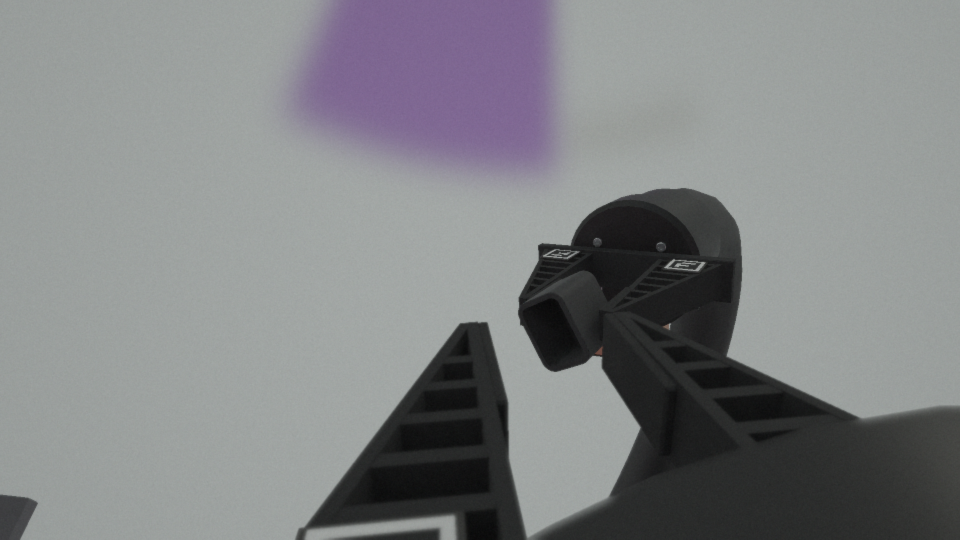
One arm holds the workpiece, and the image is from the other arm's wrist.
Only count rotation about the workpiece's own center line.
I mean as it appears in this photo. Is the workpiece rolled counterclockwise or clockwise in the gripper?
counterclockwise
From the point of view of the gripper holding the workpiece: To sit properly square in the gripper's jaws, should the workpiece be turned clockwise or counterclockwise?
counterclockwise
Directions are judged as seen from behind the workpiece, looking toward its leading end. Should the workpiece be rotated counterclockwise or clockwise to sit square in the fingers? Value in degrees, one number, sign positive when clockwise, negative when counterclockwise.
-28.1
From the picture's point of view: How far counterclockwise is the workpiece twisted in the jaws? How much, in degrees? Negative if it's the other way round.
28.1
